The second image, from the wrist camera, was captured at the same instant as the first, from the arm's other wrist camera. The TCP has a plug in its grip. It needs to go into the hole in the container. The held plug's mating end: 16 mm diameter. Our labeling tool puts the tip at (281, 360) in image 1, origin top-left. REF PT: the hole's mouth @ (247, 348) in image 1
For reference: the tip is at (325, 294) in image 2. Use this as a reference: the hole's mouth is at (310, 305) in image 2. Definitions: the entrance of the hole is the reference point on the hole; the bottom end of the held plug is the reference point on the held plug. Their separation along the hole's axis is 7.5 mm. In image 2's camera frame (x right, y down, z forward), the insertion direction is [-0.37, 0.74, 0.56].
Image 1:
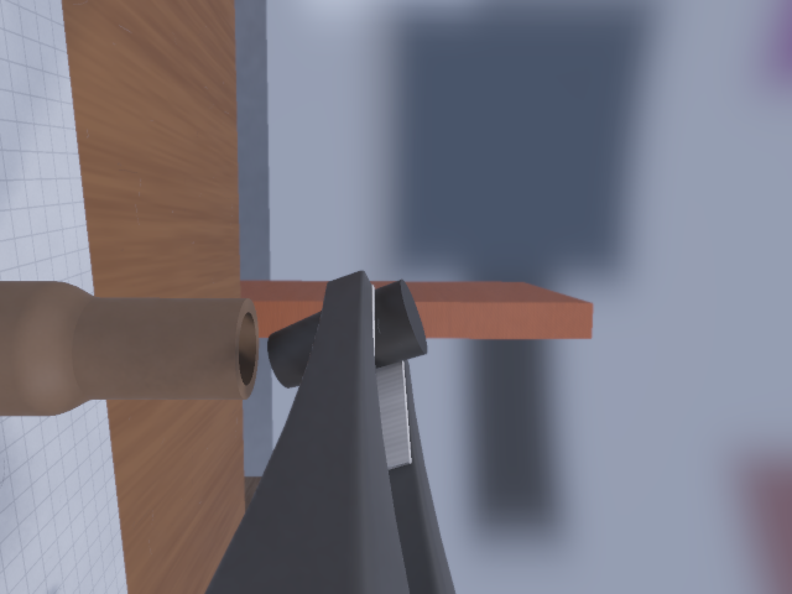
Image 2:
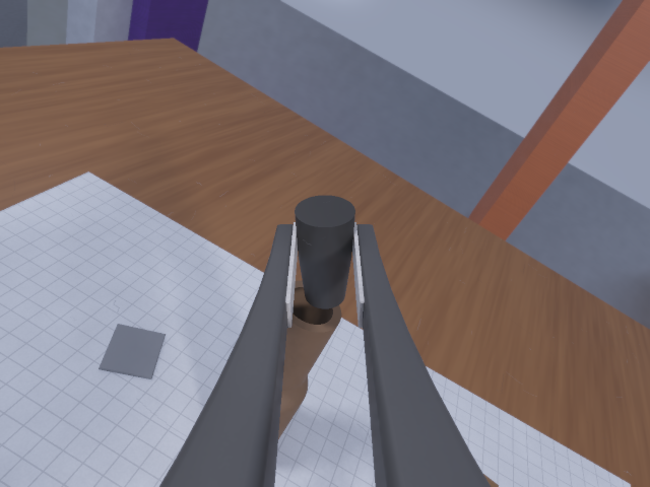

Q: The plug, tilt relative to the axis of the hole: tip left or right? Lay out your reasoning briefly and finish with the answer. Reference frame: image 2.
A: Tip at (325, 294)
30 mm back along its center line: (325, 215)
If it were straight, that would be at (364, 223)
The difference has a component of 38.3 px left
At about 3.56 px/mm, that's 38.3 / 3.56 = 10.8 mm
Its rear end leans asin(10.8 / 30) = 21° that way, so its tip points right
Answer: Right
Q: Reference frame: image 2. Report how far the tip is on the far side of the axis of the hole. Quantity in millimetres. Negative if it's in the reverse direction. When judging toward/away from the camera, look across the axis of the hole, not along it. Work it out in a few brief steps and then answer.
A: Image 2: tip at (325, 294), hole at (310, 305)
Image 1: tip at (281, 360), hole at (247, 348)
Let g be the gap along the axis, d the offset away from image 2's camera, and s the offset to the right in image 2
s ≈ 2.6 mm
In image 2 it looks 5.1 mm out along the axis: 0.74 g + 0.67 d - 0.01 s = 5.1
In image 1 it looks 7.3 mm out along the axis: 0.97 g + 0.22 d + 0.08 s = 7.3
Solving: g = 7.4 mm, d = -0.6 mm
Answer: -0.6
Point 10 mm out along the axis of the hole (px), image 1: (292, 348)
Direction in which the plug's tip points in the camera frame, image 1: [-0.93, 0.32, 0.16]
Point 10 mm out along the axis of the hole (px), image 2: (321, 284)
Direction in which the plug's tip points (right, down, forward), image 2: [0.00, 0.81, 0.59]
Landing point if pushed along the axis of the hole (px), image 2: (316, 310)
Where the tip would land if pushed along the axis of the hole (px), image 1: (248, 360)
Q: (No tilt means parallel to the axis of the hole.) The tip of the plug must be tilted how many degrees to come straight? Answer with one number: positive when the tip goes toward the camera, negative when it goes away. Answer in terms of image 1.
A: +13°
